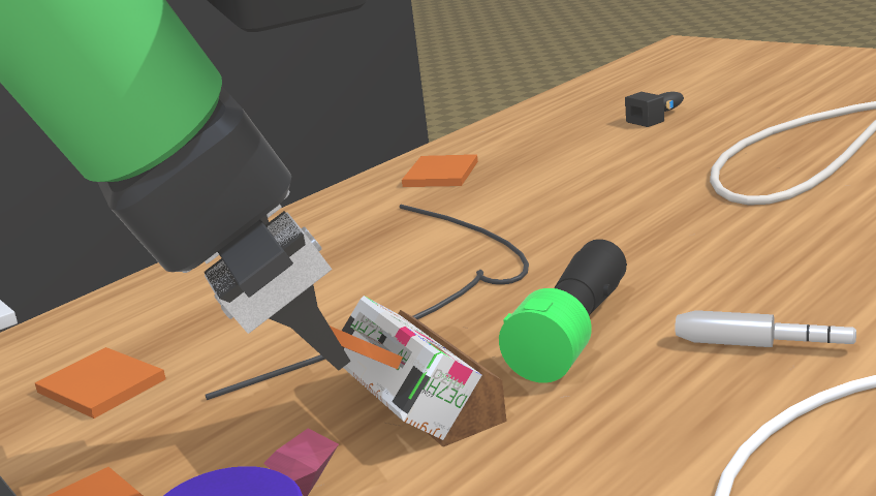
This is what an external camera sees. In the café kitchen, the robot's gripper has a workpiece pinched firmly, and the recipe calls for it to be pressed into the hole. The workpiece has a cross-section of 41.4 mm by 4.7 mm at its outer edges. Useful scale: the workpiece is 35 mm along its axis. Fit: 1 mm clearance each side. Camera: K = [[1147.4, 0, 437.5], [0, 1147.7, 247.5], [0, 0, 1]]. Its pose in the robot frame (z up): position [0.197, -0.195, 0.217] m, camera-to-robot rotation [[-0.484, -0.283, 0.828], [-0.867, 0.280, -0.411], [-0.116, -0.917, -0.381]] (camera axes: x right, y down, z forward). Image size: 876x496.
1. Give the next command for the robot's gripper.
Swing the workpiece's rear end 3 degrees up in the image, pivoting on its leading end. Roll it 10 degrees clockwise, as seen from its rear end. Shift the workpiece 5.7 mm up in the image and 0.9 mm towards the camera. Then guide it straight in.
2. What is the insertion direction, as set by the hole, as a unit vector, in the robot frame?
[0.00, -0.72, -0.69]
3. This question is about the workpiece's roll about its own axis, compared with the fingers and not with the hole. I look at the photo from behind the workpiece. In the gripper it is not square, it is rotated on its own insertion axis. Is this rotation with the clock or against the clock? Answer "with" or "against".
against
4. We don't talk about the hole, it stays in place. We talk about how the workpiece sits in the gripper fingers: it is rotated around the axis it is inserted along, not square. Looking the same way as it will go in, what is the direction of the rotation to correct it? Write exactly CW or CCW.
CW
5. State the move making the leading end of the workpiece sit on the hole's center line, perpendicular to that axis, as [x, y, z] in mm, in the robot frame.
[-0.2, -4.0, 4.2]
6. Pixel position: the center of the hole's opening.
(380, 338)
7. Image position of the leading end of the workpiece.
(369, 350)
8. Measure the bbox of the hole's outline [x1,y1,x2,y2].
[350, 311, 412, 368]
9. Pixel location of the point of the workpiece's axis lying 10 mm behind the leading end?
(348, 342)
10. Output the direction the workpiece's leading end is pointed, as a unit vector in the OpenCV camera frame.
[0.72, 0.37, 0.58]
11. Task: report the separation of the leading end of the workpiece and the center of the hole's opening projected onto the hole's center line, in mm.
1.1 mm
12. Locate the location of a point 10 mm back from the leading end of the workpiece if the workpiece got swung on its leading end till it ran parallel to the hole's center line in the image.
(348, 340)
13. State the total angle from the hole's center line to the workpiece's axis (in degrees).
4 degrees
